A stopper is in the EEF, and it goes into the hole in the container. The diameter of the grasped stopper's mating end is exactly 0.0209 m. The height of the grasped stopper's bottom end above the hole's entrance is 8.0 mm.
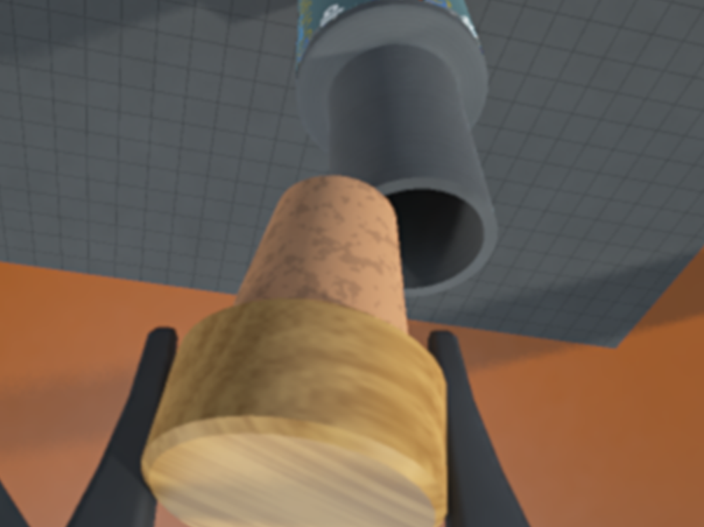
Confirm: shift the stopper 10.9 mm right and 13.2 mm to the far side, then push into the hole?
Not yet. Swing the stopper's rear end 8° right, pivoting on its leading end. Then make that move, and guide it straight in.
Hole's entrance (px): (413, 242)
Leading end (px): (335, 221)
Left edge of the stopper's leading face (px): (276, 222)
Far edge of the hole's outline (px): (415, 288)
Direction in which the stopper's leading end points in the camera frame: [0.13, -0.70, 0.70]
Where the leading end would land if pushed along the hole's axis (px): (334, 184)
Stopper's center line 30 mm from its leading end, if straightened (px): (342, 418)
